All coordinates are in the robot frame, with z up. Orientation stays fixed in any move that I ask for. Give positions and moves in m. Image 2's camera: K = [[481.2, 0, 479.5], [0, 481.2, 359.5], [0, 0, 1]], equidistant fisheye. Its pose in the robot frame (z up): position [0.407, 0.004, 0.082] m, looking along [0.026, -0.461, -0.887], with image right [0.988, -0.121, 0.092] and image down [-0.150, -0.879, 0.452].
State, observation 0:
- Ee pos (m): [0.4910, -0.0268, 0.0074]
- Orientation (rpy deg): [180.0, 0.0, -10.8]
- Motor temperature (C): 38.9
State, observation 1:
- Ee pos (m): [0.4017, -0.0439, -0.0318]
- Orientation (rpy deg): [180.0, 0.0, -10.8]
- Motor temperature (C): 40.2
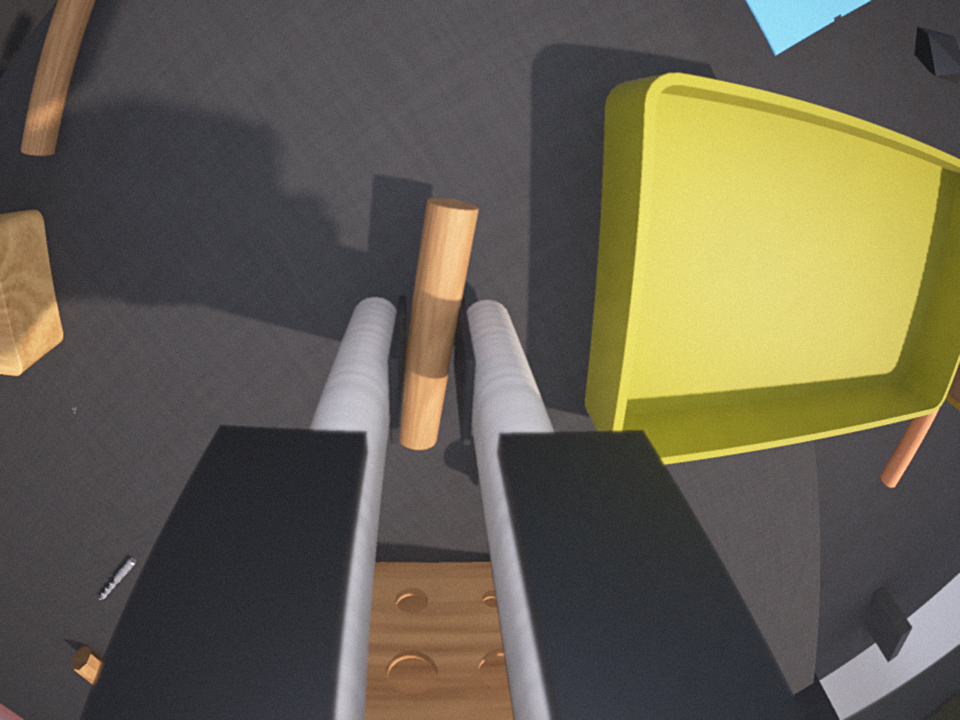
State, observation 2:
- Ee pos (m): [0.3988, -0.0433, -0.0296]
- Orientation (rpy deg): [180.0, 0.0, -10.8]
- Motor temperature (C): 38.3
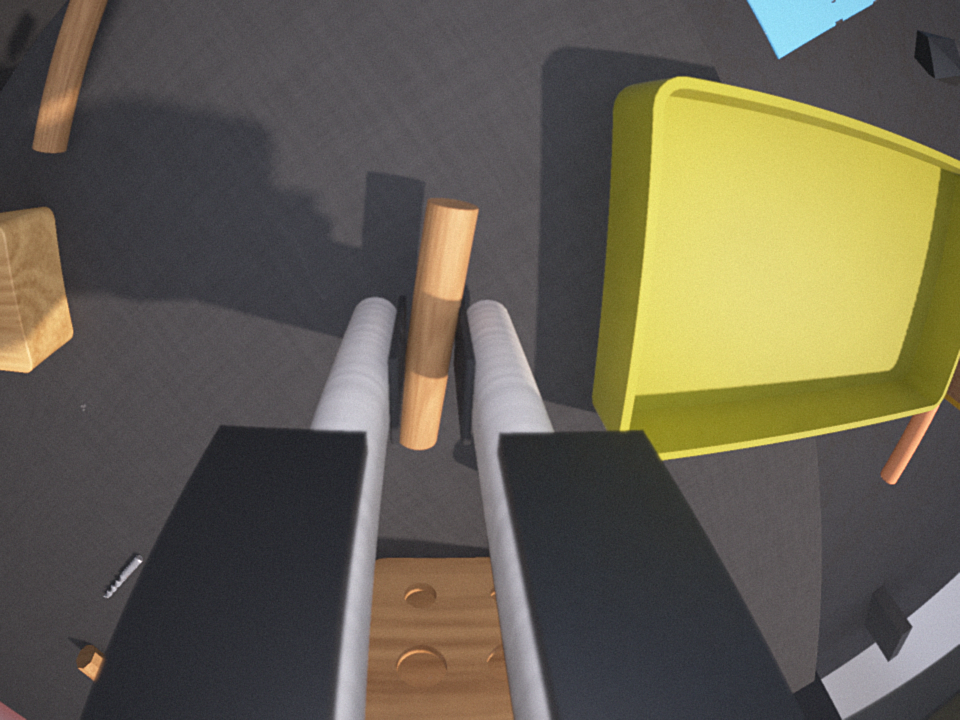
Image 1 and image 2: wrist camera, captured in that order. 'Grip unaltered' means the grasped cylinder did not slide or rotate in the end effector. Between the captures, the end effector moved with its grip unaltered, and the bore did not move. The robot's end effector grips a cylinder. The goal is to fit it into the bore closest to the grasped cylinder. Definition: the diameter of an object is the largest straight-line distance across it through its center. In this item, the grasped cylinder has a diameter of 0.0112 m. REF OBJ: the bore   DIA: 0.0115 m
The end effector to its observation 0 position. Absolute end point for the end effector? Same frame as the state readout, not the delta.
[0.4910, -0.0268, 0.0074]
